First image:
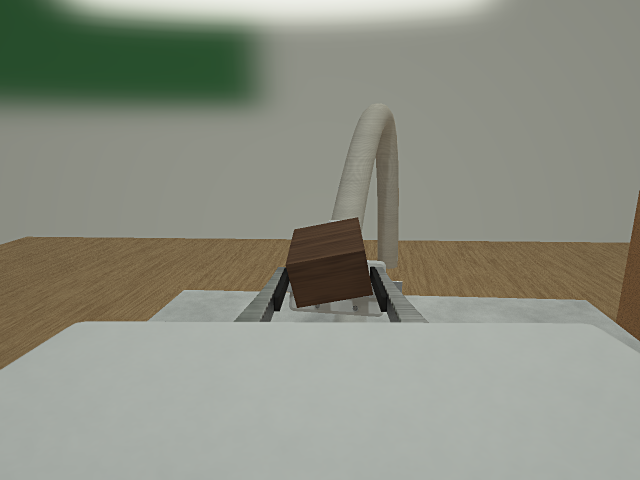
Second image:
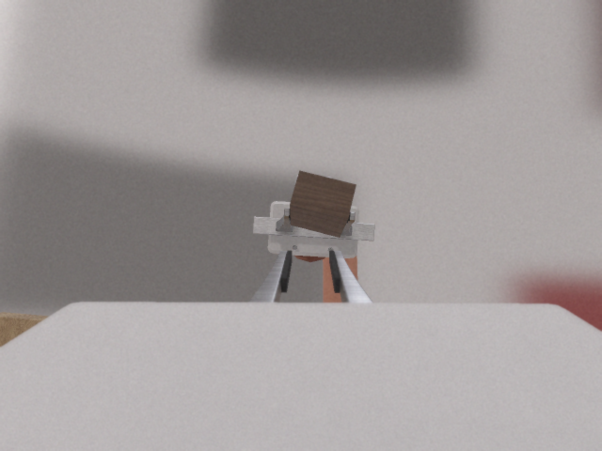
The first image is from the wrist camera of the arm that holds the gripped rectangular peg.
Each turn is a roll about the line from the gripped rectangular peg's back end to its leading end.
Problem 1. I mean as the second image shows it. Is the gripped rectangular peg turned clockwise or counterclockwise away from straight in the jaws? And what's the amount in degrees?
Clockwise, 11°
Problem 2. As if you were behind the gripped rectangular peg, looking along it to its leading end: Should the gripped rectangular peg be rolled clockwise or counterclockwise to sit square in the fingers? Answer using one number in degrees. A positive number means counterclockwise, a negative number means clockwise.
-11
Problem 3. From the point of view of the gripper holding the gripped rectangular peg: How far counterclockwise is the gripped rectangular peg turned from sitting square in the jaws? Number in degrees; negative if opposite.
11
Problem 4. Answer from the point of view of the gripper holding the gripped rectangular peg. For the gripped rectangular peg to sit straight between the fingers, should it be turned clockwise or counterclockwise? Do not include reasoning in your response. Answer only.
Clockwise
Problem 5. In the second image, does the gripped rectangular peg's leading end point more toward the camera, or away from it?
Toward
